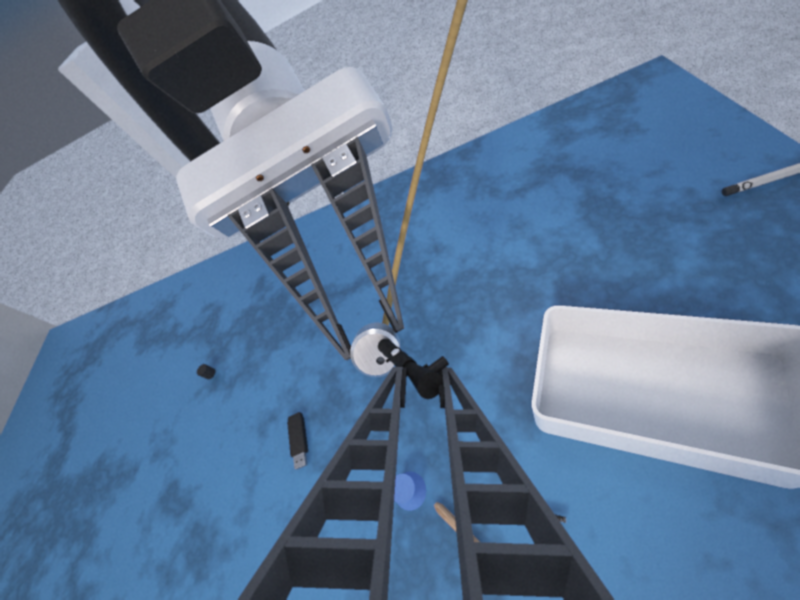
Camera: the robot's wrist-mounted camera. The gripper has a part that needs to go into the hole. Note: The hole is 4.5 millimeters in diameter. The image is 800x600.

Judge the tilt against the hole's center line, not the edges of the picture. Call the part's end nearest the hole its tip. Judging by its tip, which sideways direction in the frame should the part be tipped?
Right
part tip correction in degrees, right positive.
20
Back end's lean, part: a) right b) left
a
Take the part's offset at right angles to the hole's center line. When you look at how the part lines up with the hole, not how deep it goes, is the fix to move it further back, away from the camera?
Yes
